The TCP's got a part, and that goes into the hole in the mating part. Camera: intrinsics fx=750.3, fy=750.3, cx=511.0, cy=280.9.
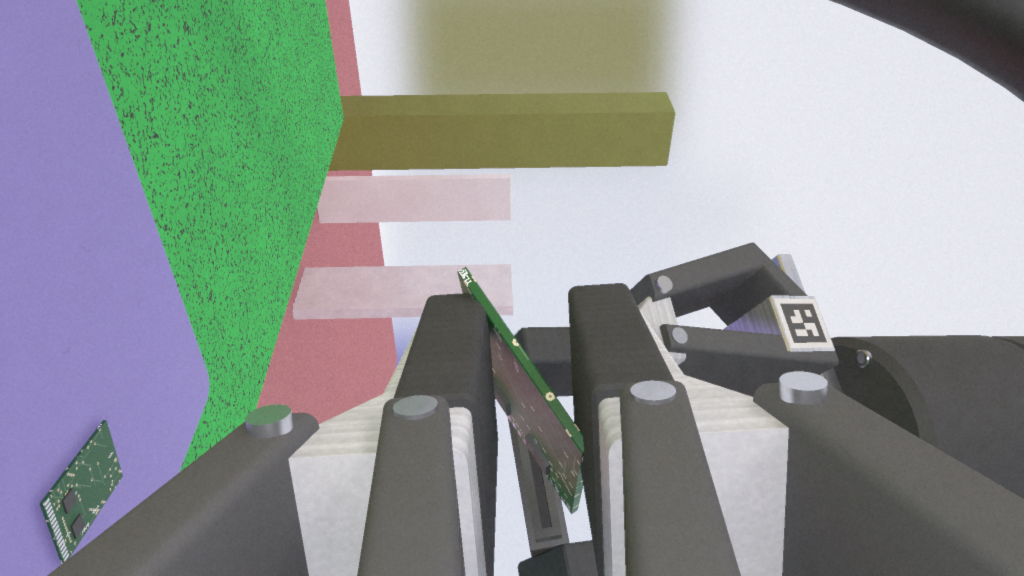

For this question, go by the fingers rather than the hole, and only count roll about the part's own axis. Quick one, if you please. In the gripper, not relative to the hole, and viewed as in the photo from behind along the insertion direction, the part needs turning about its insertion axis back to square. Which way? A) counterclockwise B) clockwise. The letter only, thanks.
B
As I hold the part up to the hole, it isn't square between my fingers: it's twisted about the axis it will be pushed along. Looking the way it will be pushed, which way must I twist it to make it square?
Clockwise
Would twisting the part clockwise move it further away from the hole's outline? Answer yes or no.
No
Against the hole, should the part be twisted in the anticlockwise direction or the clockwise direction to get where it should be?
clockwise
